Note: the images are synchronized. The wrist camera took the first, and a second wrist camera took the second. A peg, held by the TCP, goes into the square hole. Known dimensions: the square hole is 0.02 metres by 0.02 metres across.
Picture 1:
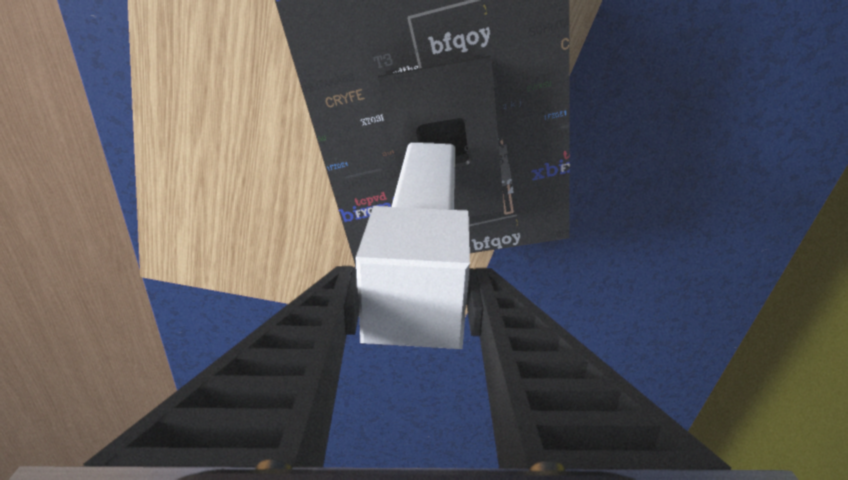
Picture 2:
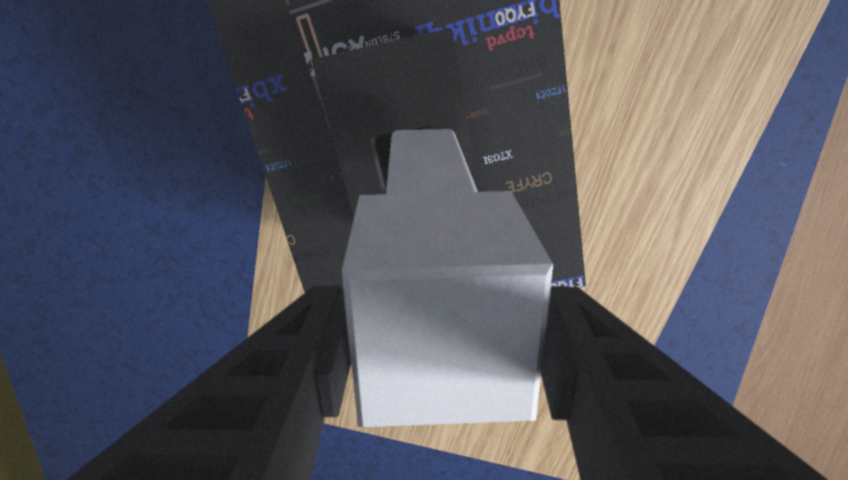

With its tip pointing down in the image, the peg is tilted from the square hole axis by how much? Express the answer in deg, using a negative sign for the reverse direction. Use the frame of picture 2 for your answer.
-3.1

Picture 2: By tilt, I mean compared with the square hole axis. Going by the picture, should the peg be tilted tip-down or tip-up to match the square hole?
tip-down

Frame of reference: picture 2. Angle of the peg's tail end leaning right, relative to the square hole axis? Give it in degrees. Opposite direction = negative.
5.8

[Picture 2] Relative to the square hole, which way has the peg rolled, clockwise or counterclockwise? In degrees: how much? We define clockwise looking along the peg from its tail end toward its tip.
clockwise, 10.8°

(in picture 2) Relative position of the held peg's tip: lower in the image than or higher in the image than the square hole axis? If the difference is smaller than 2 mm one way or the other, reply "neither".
higher

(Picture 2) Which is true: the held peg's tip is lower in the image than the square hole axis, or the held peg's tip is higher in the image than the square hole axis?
higher

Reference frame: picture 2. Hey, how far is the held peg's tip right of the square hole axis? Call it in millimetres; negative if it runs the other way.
6.2
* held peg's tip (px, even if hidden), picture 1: (431, 165)
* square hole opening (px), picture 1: (444, 145)
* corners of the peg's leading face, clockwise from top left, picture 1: (410, 143), (453, 145), (451, 185), (409, 183)
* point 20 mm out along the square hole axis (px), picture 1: (447, 165)
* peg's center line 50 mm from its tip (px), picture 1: (423, 222)
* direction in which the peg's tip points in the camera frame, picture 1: [0.06, -0.50, 0.86]
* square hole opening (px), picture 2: (407, 161)
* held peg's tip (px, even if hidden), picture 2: (423, 159)
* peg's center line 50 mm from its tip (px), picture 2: (431, 224)
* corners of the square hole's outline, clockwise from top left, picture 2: (372, 137), (431, 126), (442, 184), (386, 194)
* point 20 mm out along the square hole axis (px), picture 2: (401, 176)
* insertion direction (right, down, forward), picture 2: [0.07, -0.38, 0.92]
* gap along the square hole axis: 12.8 mm
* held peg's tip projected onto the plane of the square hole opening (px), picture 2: (426, 151)
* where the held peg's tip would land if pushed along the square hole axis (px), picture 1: (429, 152)
